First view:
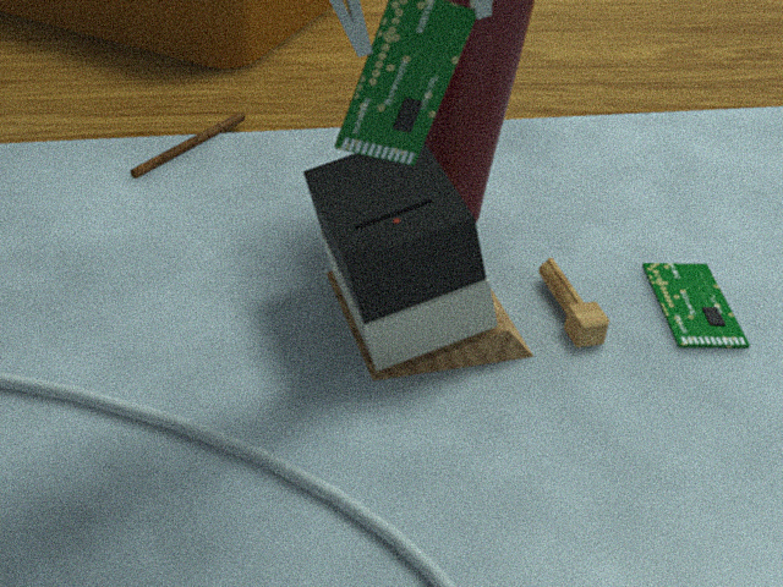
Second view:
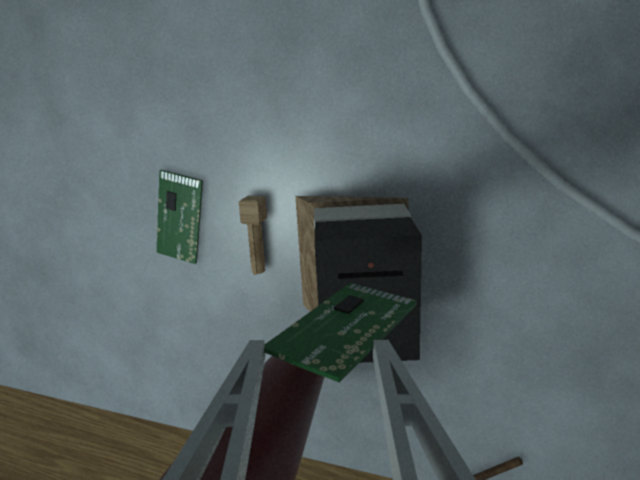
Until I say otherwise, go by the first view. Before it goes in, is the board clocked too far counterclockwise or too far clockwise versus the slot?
clockwise
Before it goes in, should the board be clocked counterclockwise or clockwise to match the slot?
counterclockwise
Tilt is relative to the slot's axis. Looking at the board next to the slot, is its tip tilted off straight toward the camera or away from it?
Its tip is tilted off toward the camera.
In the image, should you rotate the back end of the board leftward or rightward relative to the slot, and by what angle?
Leftward, 33°
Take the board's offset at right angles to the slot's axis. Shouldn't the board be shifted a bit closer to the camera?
No
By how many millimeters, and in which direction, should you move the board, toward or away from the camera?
4 mm away from the camera
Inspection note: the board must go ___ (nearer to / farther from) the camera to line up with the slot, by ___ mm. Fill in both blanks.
Farther from, 4 mm
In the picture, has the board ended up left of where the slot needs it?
Yes
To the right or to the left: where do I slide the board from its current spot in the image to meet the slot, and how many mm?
To the right, 1 mm
